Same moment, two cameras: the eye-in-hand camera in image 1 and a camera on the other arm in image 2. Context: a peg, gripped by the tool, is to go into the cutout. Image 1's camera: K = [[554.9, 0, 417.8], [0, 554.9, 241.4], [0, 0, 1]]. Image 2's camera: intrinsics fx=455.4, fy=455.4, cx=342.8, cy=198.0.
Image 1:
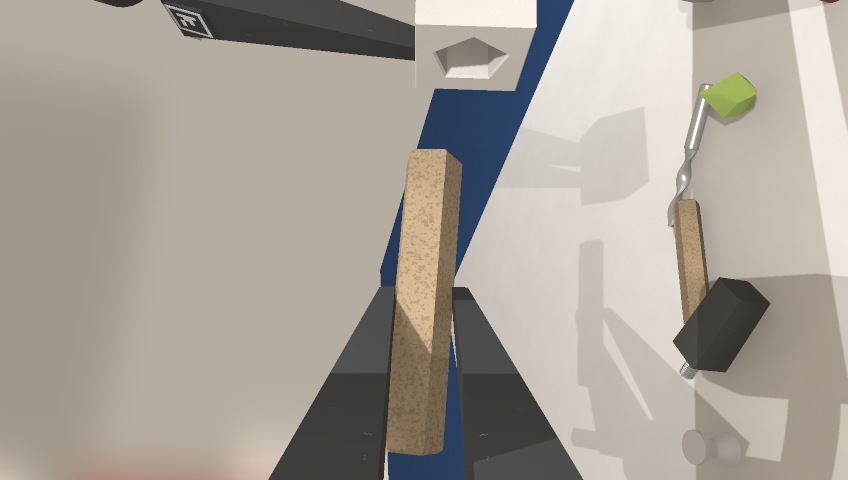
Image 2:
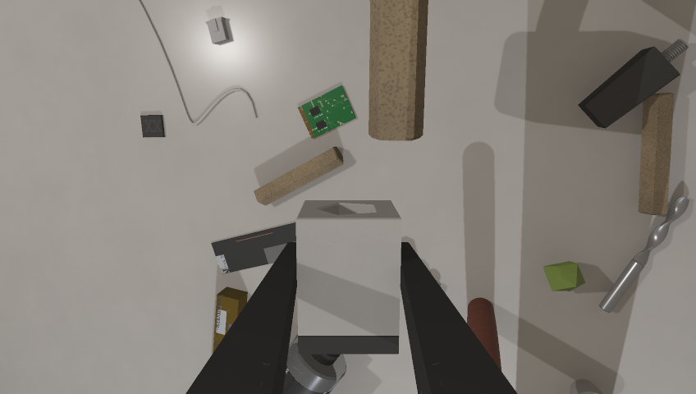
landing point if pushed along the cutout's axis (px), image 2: (394, 214)
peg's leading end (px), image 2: (395, 138)
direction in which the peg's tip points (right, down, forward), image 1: [0.08, -0.97, 0.25]
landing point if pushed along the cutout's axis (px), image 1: (435, 86)
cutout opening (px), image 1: (469, 60)
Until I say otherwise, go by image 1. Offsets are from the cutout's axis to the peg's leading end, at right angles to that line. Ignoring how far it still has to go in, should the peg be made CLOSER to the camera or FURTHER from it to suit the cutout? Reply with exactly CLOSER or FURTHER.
CLOSER
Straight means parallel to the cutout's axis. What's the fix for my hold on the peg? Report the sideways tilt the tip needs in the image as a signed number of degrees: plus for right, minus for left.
-3°
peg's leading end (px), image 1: (433, 157)
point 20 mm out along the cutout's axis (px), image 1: (469, 117)
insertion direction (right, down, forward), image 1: [0.04, -0.97, 0.25]
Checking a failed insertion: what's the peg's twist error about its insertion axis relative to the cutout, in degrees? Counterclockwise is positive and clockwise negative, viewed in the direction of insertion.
-24°
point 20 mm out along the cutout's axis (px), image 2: (348, 156)
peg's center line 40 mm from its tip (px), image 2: (398, 17)
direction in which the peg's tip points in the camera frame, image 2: [0.00, 0.98, 0.22]
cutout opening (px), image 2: (348, 208)
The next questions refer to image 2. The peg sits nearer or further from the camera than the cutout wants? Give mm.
Nearer, 9.6 mm.
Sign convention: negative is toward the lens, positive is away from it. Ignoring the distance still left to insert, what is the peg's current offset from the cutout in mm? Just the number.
-9.6
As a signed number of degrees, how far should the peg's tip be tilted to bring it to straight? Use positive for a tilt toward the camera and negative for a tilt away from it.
+3°
